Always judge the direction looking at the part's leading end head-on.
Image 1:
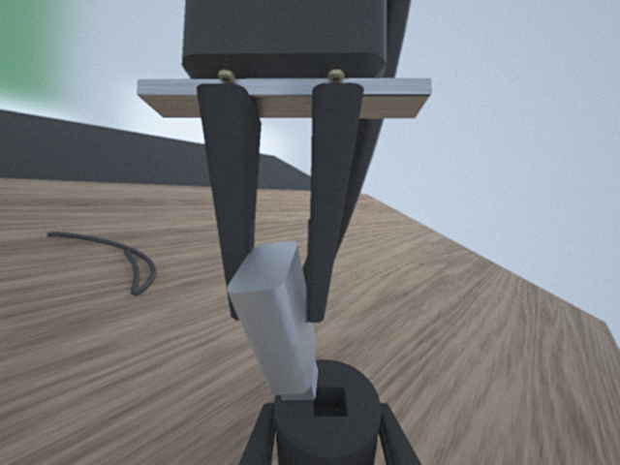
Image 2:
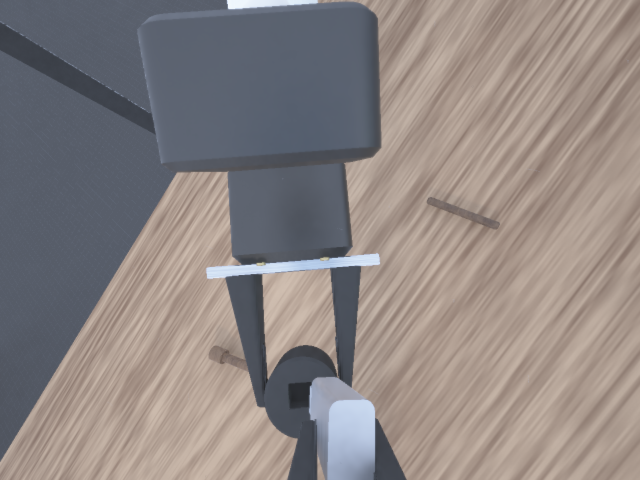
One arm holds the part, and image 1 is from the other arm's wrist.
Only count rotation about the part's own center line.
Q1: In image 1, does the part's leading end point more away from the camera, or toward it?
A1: Away
